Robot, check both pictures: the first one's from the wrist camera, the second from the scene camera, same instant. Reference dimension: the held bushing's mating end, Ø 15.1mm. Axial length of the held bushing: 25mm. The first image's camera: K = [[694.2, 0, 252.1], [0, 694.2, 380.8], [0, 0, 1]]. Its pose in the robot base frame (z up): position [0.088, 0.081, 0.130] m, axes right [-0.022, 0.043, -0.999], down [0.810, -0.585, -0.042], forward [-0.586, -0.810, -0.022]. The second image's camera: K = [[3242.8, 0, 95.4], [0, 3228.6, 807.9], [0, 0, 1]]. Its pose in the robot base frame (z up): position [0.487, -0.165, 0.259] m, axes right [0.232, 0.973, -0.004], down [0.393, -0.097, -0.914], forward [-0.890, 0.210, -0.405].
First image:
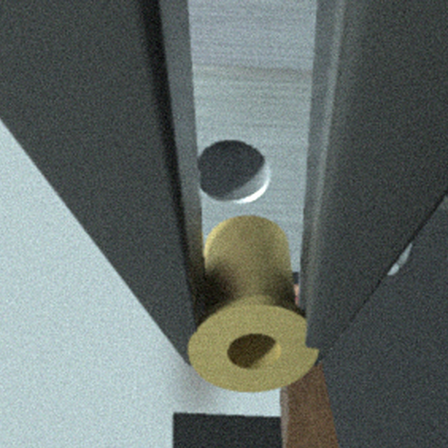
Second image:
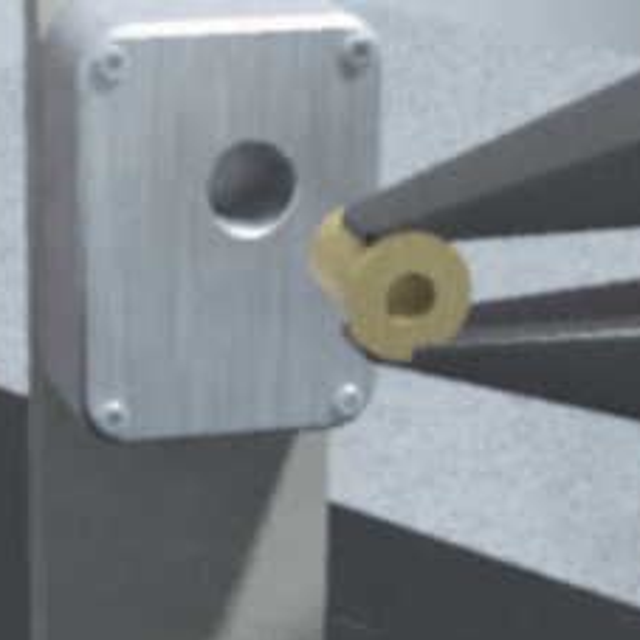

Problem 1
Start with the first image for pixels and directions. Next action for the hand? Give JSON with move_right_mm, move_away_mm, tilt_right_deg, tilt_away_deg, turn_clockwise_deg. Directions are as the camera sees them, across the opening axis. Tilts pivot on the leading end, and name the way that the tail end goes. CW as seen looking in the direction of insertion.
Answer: {"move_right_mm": -3.6, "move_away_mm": 7.9, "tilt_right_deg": -4, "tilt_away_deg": 4, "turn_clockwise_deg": 0}
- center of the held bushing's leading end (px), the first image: x=246, y=249
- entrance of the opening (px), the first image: x=232, y=172
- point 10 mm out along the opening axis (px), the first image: x=230, y=203
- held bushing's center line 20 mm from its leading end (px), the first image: x=252, y=330
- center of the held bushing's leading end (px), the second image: x=353, y=250
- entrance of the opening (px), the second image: x=252, y=187
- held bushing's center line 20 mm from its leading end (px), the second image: x=399, y=289
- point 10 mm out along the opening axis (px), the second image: x=268, y=200
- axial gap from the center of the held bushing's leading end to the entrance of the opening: 32 mm
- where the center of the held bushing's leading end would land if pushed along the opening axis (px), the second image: x=296, y=206
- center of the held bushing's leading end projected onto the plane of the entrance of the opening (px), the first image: x=250, y=142
